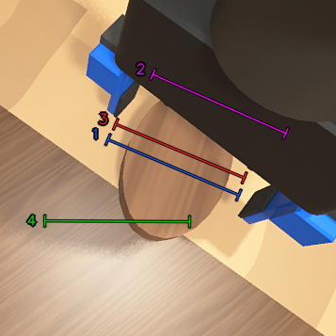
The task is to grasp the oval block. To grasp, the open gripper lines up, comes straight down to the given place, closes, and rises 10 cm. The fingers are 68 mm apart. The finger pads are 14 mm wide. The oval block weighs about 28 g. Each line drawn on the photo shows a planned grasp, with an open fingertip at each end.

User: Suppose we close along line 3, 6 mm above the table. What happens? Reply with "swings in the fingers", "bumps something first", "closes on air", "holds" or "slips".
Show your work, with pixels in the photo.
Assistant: Open fingertips: [115, 124] and [244, 177]
Way in: clear.
The fingers overlap it by 10 mm from their tips.
Width at the pads: 47 mm
Once gripped, the pads press on it about 5° from head-on.
Weight: about 28 g
Center of mass: [174, 163], 8 mm horizontally from the middle of where it's gripped
The pads can hold that.
Answer: holds
